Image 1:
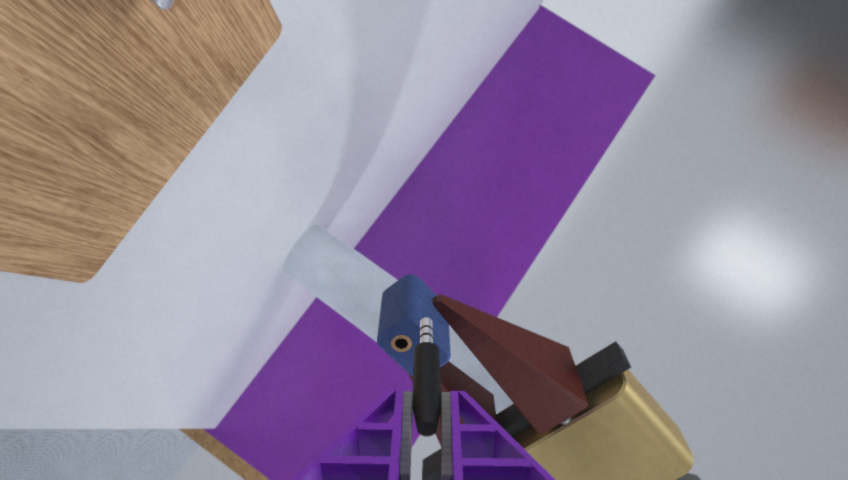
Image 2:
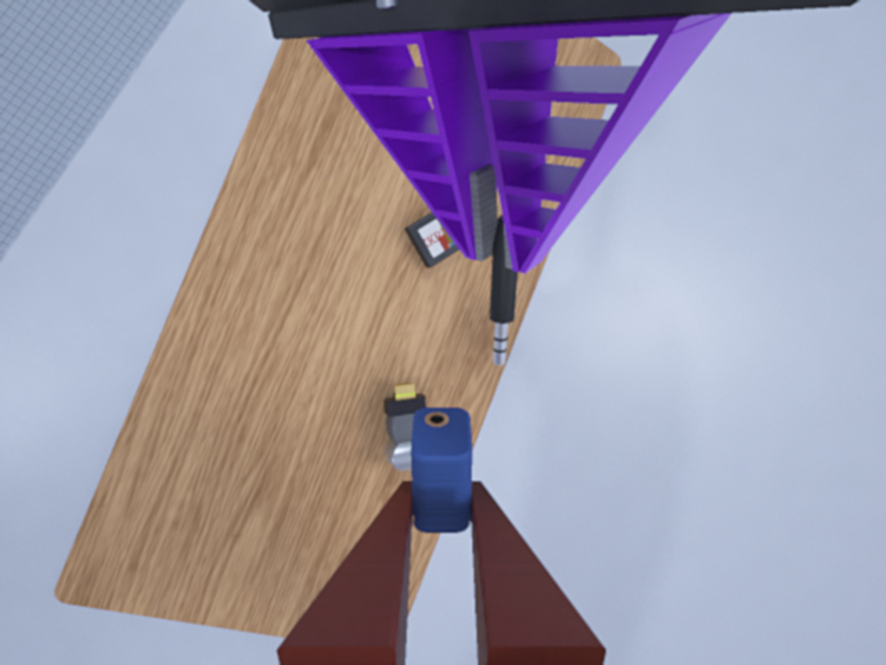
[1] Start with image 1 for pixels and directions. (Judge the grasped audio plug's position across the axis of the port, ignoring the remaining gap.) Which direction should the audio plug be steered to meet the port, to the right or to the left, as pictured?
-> It should be steered to the left.
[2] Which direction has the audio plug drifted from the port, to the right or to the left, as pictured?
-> It has drifted to the right.
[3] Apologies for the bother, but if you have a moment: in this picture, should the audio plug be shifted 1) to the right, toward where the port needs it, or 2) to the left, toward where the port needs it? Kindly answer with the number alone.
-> 2
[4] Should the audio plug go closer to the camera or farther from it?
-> Farther
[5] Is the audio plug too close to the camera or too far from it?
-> Too close
